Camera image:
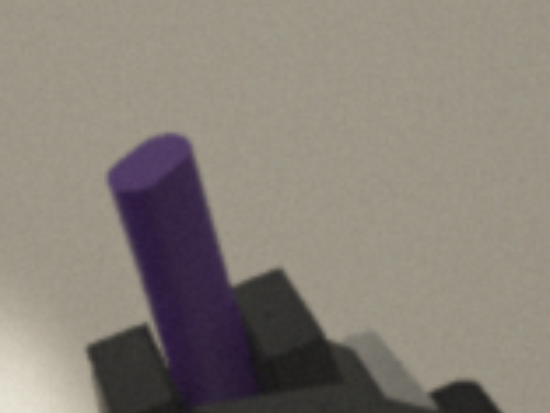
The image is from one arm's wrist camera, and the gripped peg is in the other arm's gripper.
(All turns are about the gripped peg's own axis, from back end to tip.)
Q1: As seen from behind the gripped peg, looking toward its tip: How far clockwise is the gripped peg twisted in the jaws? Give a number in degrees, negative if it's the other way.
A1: +27.3
